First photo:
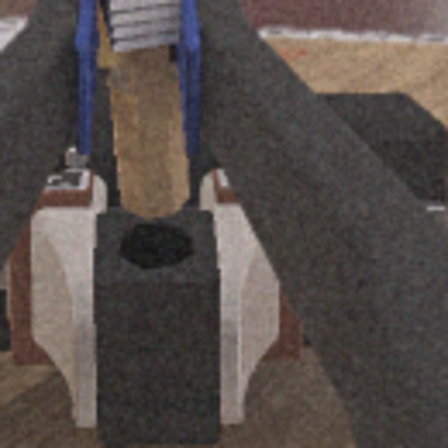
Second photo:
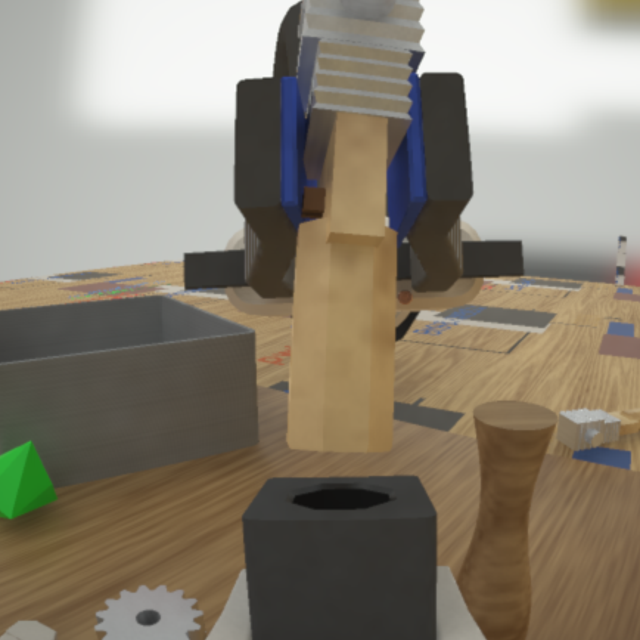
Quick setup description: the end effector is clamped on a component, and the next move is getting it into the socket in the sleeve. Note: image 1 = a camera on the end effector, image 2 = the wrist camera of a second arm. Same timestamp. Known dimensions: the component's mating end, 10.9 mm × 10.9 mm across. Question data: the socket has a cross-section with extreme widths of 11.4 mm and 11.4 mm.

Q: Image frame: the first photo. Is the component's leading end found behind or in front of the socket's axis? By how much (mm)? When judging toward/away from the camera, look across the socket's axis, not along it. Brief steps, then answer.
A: The first photo: leading end at (154, 196), socket at (155, 244)
The second photo: leading end at (338, 449), socket at (341, 495)
Let g be the gap along the axis, d the offset away from the first photo's camera, and s the offset to the right in the first photo
s ≈ 0.0 mm
In the first photo it looks 7.8 mm out along the axis: 0.83 g + 0.56 d = 7.8
In the second photo it looks 5.0 mm out along the axis: 0.97 g - 0.25 d + 0.01 s = 5.0
Solving: g = 6.3 mm, d = 4.6 mm
=> 4.6 mm behind

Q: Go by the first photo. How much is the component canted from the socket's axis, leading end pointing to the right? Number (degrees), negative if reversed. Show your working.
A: Leading end at (154, 196)
30 mm back along its center line: (141, 42)
If it were straight, that would be at (151, 31)
The difference has a component of 9.9 px to the left
At about 6.41 px/mm, that's 9.9 / 6.41 = 1.5 mm
Its rear end leans asin(1.5 / 30) = 3° that way, so its leading end points to the right
=> +3

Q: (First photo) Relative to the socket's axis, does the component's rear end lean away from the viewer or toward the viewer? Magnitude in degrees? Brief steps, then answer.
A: Leading end at (154, 196)
30 mm back along its center line: (141, 42)
If it were straight, that would be at (151, 31)
The difference has a component of 10.0 px toward the viewer
At about 2.68 px/mm, that's 10.0 / 2.68 = 3.7 mm
Its rear end leans asin(3.7 / 30) = 7° that way, so its leading end points away from the viewer
=> 7 degrees toward
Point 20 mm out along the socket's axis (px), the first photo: (153, 137)
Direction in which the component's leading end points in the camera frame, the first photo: [0.07, 0.89, 0.45]
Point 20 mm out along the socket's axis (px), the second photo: (337, 324)
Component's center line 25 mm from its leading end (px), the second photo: (346, 227)
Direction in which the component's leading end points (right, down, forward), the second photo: [-0.03, 0.98, -0.18]
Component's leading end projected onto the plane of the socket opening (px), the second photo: (339, 505)
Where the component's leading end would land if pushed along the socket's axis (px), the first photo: (155, 229)

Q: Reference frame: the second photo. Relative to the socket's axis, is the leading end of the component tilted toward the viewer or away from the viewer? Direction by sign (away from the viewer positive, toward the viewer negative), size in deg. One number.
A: -7

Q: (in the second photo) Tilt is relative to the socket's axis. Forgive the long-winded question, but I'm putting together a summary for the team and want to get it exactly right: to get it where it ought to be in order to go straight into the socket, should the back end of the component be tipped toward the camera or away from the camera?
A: Toward
